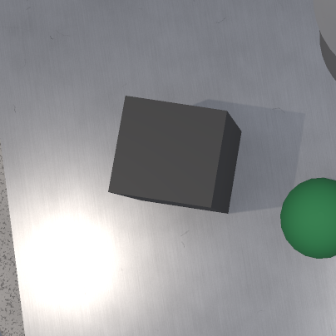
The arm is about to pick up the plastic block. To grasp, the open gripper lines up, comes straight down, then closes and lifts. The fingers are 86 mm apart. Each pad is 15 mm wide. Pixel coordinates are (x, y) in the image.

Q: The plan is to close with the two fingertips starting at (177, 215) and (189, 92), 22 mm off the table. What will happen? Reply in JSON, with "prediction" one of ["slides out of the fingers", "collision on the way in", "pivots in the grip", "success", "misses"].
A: {"prediction": "success"}
